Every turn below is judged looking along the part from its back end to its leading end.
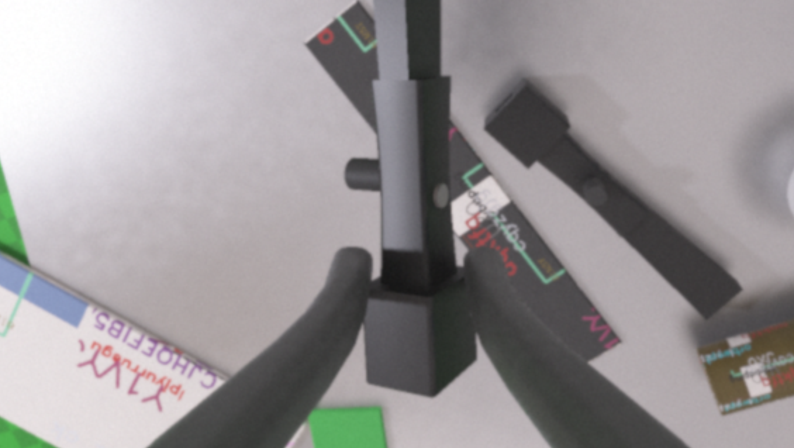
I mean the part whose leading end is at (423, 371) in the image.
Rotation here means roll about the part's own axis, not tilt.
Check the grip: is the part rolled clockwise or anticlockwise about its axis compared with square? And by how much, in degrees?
29 degrees clockwise
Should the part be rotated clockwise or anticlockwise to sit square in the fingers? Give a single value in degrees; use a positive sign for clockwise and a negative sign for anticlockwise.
-29
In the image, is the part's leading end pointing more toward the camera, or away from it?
away
